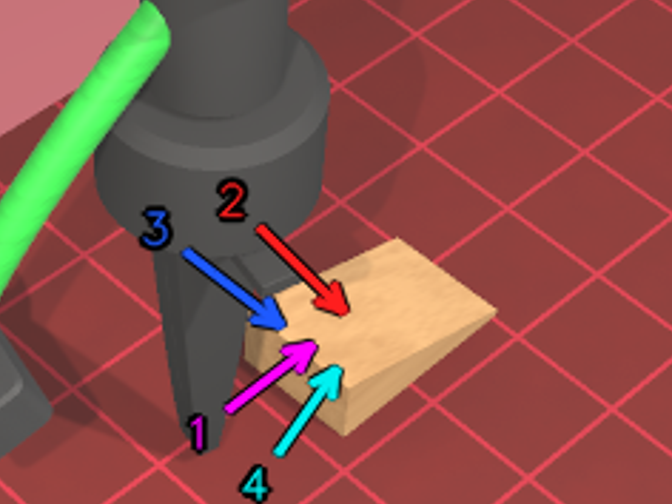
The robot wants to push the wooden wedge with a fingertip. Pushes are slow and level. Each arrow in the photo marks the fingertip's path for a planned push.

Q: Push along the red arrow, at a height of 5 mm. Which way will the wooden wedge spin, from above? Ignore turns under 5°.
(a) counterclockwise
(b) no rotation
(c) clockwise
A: c
